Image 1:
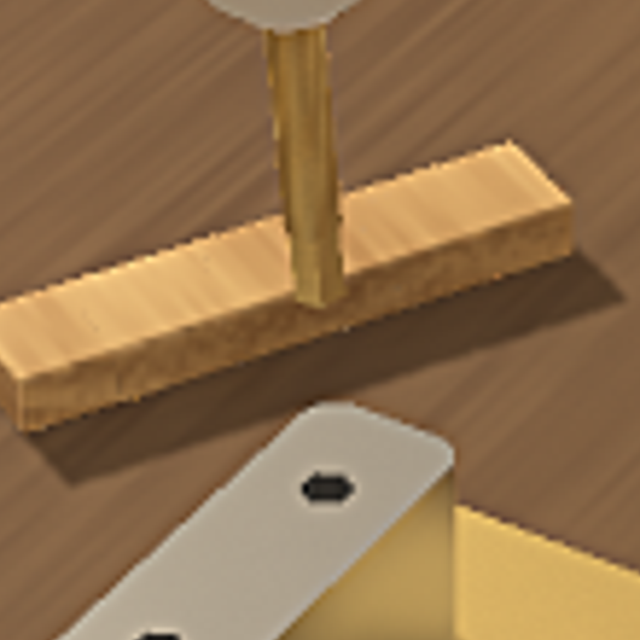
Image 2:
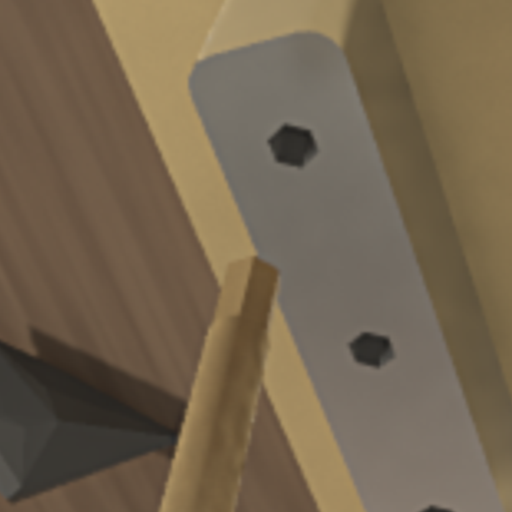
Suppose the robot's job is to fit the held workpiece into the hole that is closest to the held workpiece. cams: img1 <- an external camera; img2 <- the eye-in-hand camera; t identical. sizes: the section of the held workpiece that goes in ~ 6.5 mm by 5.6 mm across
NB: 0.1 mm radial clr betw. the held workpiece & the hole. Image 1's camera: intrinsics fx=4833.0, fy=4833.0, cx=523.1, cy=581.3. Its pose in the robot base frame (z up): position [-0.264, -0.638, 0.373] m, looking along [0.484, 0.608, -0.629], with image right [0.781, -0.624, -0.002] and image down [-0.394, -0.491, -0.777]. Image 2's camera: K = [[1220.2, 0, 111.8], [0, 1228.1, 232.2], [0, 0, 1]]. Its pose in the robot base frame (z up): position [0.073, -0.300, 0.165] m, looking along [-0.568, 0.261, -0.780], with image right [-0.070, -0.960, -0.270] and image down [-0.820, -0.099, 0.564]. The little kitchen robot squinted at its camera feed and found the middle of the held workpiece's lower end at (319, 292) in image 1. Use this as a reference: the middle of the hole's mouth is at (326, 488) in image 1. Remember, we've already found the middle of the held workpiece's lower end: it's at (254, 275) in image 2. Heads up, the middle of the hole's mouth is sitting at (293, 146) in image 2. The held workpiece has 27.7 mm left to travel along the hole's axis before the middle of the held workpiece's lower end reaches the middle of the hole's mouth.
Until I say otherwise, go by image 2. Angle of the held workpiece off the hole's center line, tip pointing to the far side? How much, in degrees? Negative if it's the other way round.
-4

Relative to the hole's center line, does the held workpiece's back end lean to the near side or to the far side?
far side

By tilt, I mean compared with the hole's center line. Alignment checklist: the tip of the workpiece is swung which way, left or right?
left

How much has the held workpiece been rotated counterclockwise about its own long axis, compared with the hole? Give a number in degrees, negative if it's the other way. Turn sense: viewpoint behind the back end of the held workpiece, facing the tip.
-22

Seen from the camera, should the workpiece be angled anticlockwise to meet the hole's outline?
Yes

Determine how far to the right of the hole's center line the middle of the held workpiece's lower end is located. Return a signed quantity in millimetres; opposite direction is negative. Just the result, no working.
0.0
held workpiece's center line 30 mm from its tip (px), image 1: (298, 75)
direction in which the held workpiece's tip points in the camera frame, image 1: [0.05, 0.74, 0.68]
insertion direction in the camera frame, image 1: [0.00, 0.78, 0.63]
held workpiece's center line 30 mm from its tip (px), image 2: (202, 489)
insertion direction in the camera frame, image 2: [0.27, -0.56, 0.78]
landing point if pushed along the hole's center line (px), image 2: (293, 146)
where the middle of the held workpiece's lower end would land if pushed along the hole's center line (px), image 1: (326, 488)
